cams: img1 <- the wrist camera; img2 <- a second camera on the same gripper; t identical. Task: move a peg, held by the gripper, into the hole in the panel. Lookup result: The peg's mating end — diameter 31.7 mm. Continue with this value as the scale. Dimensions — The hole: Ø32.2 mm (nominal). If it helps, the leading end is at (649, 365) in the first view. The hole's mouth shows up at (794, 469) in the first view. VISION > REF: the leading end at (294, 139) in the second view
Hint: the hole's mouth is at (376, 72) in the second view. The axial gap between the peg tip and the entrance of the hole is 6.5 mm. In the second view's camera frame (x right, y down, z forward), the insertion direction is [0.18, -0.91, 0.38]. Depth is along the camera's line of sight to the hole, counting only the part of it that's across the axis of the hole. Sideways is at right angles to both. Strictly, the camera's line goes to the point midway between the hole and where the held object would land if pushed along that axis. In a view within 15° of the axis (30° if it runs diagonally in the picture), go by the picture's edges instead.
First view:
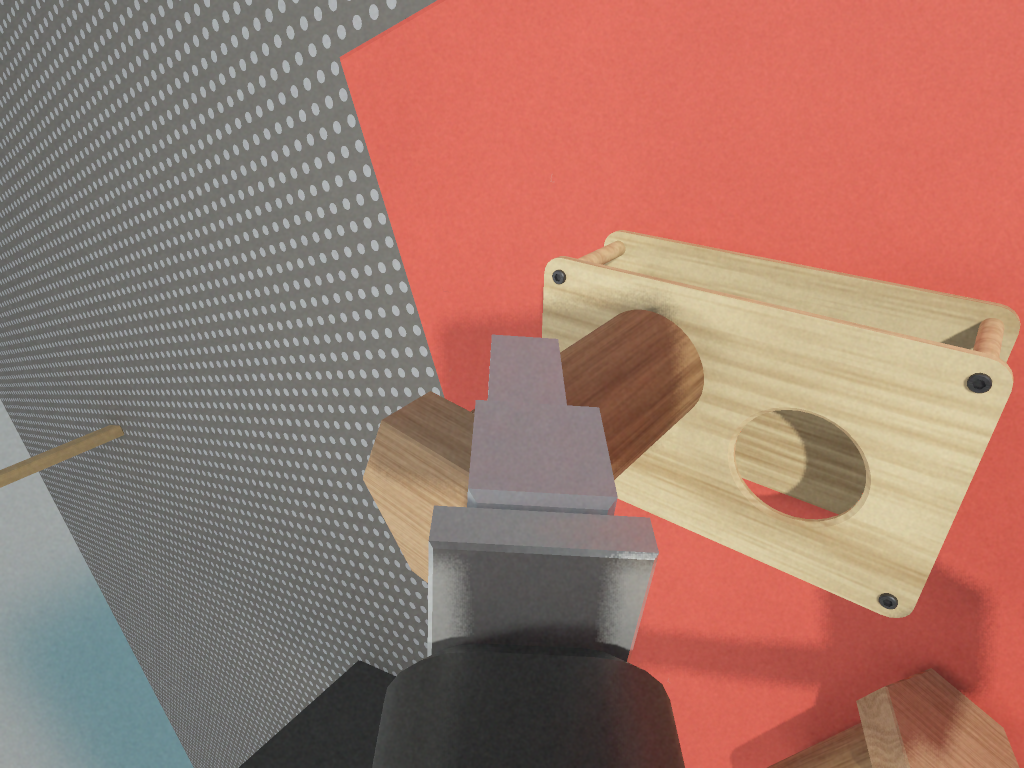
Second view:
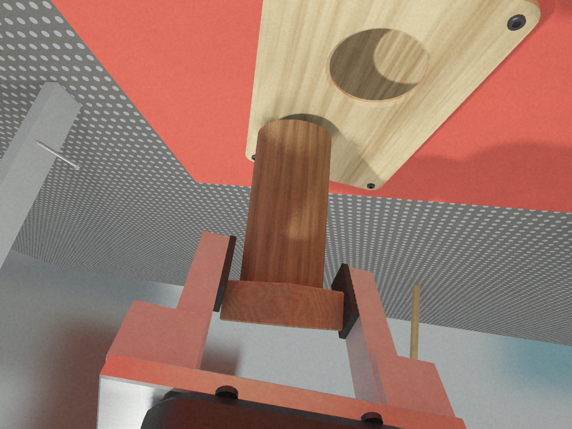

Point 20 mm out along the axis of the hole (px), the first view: (770, 509)
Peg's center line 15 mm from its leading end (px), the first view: (616, 390)
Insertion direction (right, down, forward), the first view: [0.60, -0.38, 0.70]
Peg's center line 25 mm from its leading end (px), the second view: (289, 194)
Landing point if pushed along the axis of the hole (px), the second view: (297, 127)
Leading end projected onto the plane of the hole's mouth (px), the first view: (659, 356)
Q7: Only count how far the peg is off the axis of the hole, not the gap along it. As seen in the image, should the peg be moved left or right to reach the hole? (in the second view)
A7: Right
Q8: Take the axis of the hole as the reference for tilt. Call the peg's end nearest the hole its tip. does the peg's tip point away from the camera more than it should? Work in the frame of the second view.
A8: no
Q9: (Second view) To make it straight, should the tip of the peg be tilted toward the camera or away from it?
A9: The tip should be tilted 7° away from the camera.
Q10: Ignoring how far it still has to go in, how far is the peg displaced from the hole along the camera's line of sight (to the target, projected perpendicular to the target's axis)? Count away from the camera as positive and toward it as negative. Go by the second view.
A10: +36 mm
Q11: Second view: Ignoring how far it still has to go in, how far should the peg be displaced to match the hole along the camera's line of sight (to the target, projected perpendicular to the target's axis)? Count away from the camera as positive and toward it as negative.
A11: -36 mm
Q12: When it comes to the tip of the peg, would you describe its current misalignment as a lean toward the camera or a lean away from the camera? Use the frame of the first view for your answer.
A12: Toward
